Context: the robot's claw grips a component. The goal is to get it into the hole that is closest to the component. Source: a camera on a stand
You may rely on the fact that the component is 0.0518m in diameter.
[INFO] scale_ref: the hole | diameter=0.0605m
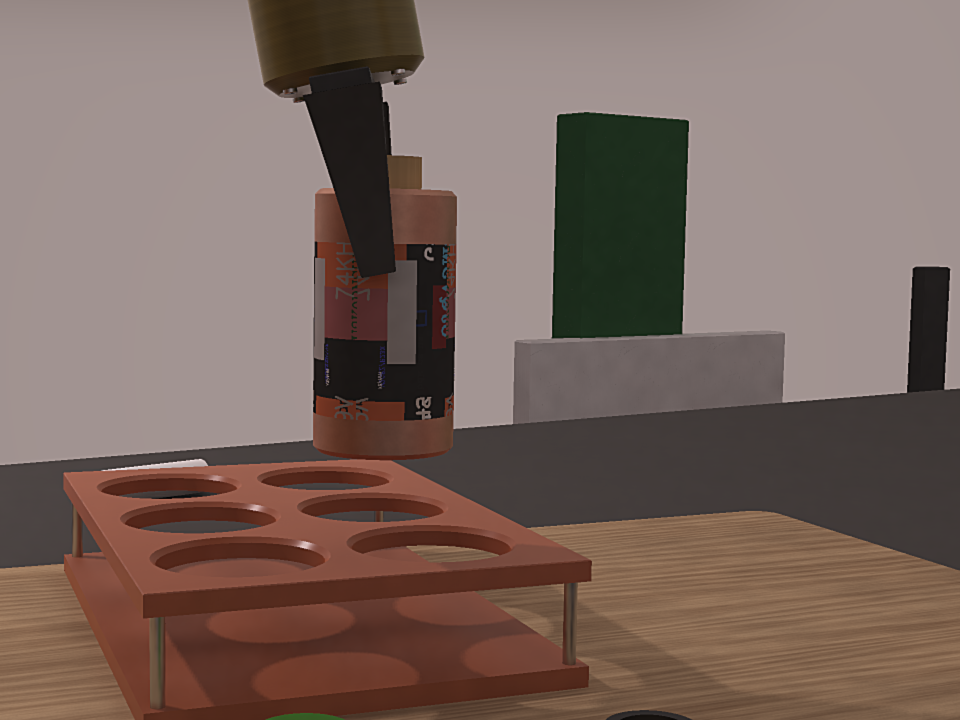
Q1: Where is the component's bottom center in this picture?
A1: (383, 449)

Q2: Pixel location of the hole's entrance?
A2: (431, 542)

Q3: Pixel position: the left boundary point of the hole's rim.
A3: (351, 541)

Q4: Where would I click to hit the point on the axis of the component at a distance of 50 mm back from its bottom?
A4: (384, 315)

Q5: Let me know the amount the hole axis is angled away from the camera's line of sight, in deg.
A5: 77°

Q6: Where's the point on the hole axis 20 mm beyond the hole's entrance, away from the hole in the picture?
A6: (432, 490)

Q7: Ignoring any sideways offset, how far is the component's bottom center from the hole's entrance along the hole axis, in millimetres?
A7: 36.7 mm

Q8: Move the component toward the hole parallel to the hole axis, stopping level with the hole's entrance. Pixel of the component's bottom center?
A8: (381, 547)

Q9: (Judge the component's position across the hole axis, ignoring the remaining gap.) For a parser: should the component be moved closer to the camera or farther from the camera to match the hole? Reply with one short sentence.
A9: It should be moved farther from the camera.

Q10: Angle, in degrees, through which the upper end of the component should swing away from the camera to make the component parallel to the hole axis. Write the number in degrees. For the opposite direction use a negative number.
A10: 0

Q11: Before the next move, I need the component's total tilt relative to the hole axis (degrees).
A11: 0°
